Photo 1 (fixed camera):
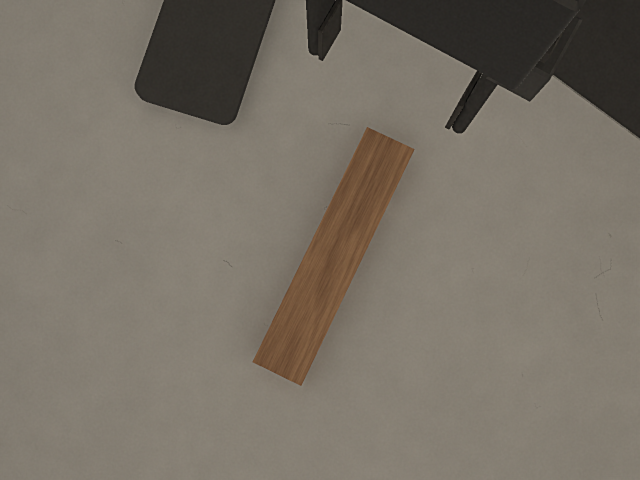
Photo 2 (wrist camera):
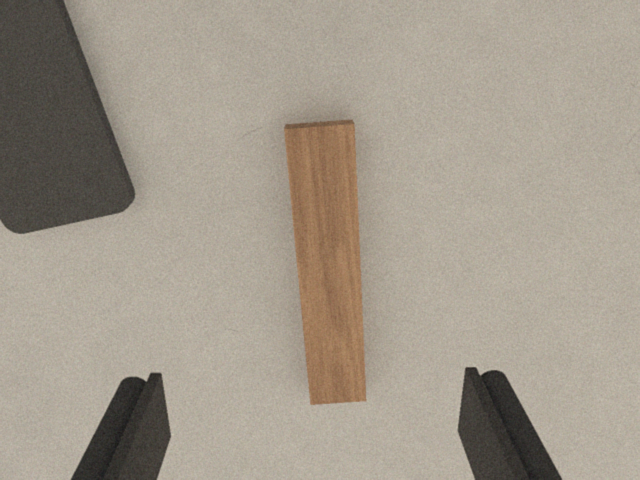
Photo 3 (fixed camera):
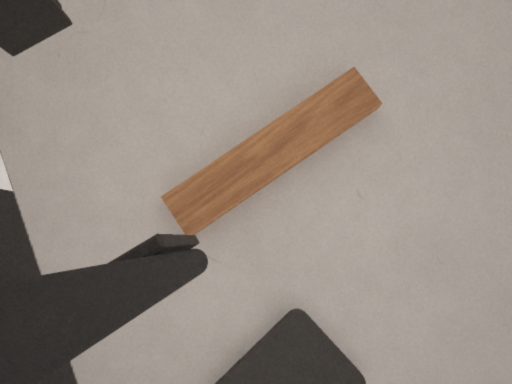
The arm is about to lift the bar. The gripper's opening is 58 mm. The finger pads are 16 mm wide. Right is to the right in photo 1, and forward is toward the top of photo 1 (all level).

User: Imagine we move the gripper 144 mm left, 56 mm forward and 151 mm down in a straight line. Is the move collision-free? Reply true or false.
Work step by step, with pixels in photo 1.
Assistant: Path of the gripper's tip: (392, 78) to (138, 69)
Height above the table: 179 mm to 28 mm
Nothing is in the way.
Answer: true
